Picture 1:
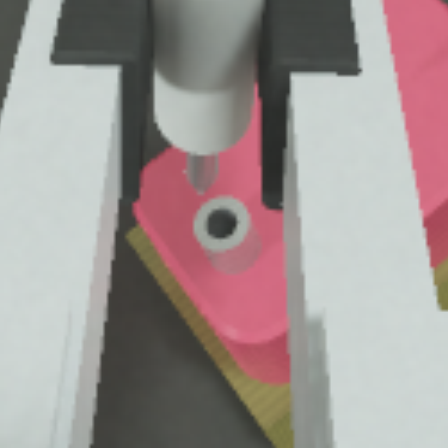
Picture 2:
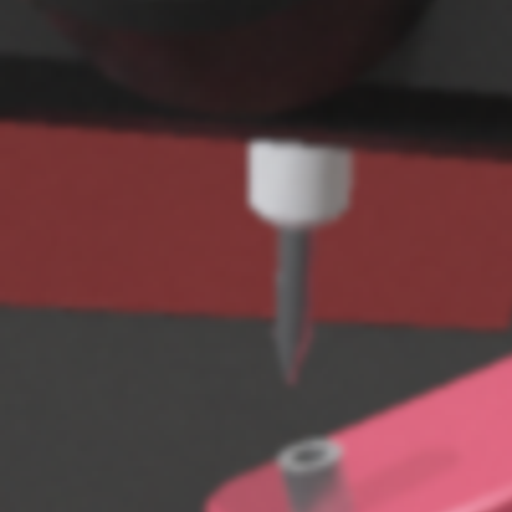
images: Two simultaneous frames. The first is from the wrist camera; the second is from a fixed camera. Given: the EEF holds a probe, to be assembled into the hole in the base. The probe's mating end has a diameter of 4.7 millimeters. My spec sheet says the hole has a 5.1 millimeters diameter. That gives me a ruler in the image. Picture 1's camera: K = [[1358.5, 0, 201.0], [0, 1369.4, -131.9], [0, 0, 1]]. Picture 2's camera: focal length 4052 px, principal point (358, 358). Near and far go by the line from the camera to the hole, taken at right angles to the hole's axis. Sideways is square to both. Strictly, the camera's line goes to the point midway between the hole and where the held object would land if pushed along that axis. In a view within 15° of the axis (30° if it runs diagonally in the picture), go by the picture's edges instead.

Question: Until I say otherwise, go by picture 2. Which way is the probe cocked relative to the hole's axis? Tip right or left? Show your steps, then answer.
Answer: Tip at (289, 383)
30 mm back along its center line: (300, 179)
If it were straight, that would be at (245, 179)
The difference has a component of 53.6 px right
At about 7.54 px/mm, that's 53.6 / 7.54 = 7.1 mm
Its back end leans asin(7.1 / 30) = 14° that way, so its tip points left
So: left
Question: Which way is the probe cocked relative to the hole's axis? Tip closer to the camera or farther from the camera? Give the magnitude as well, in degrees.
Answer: farther, 3°
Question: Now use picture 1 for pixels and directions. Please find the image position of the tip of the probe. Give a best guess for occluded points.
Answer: (200, 192)
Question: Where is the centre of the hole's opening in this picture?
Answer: (221, 223)
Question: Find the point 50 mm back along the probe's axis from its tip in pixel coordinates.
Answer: (206, 19)
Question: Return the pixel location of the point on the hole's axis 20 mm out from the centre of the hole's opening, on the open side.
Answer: (191, 167)
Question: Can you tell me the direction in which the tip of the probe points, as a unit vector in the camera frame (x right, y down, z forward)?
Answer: [-0.01, 0.60, 0.80]
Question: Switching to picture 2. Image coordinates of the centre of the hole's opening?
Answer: (310, 455)
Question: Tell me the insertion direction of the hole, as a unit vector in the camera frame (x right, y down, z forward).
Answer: [0.19, 0.90, 0.39]
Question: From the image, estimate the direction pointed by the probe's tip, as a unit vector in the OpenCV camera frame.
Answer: [-0.05, 0.90, 0.43]
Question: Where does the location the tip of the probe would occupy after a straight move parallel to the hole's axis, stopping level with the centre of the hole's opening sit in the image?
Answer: (305, 455)
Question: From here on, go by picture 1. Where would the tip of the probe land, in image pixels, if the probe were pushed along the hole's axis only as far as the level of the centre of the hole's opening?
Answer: (217, 223)
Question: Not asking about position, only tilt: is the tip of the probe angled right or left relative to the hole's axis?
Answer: left
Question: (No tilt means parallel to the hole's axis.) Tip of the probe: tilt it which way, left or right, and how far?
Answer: 12° to the right
